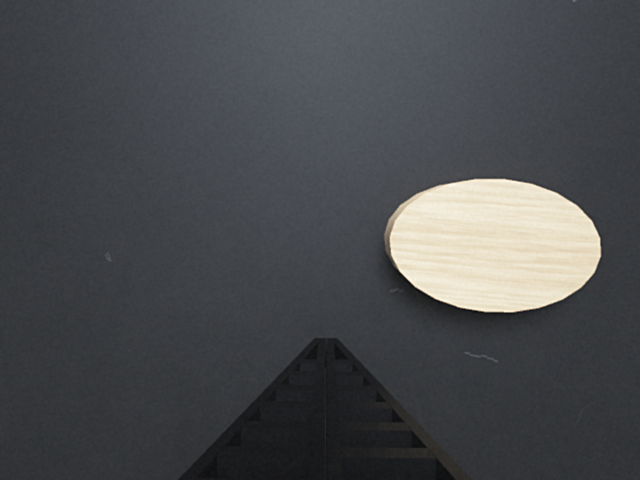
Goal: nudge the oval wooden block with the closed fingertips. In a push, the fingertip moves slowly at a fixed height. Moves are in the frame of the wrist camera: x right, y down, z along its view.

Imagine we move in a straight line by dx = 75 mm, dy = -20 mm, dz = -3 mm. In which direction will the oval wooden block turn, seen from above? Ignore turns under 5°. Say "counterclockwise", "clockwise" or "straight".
counterclockwise

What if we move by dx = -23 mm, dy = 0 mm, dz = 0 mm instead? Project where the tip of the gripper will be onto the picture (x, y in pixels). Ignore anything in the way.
(273, 344)
